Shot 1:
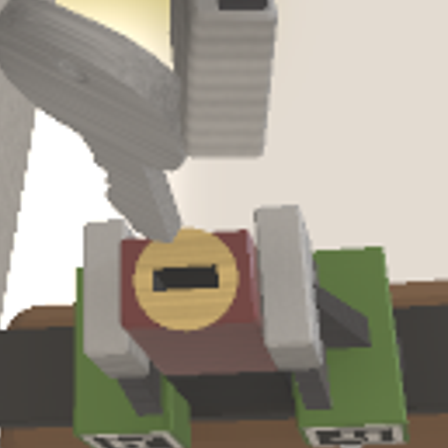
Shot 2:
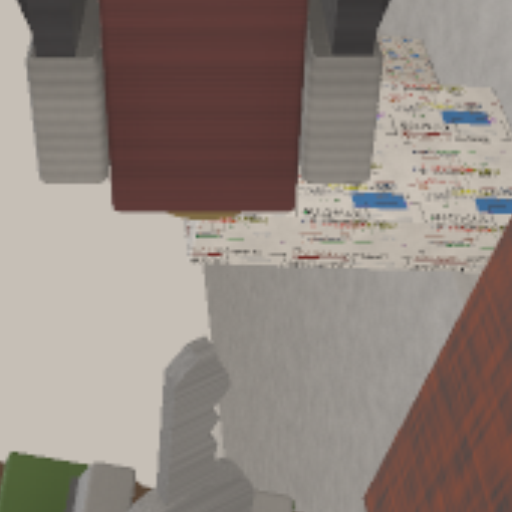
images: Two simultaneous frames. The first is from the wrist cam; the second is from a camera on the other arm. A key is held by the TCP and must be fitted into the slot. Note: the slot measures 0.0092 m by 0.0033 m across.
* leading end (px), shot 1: (149, 226)
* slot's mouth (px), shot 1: (185, 278)
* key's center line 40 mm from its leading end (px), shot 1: (88, 74)
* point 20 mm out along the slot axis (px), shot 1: (156, 230)
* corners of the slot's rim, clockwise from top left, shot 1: (152, 268), (217, 264), (218, 287), (153, 291)
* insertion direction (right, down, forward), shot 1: [0.29, 0.50, 0.81]
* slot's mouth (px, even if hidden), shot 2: (203, 174)
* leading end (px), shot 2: (202, 347)
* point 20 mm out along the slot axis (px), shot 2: (204, 306)
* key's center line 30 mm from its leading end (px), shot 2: (187, 494)
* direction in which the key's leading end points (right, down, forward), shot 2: [0.05, -0.83, -0.56]
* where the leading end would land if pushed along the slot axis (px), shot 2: (201, 182)
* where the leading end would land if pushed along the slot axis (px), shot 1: (187, 287)

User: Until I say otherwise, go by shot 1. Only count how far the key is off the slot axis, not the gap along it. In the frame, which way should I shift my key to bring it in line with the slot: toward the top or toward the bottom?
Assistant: top

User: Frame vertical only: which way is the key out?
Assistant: Toward the bottom

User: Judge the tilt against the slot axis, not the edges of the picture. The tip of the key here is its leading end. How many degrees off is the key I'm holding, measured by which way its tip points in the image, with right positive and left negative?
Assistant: -4°

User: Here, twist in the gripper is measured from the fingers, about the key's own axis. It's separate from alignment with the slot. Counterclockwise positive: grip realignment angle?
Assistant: +32°

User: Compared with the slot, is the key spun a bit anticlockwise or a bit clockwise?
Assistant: clockwise

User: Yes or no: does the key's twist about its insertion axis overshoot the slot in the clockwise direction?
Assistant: Yes

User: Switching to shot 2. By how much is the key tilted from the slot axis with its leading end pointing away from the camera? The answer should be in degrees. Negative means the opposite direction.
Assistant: -1

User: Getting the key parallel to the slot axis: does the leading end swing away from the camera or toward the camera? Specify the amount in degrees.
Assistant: away, 1°
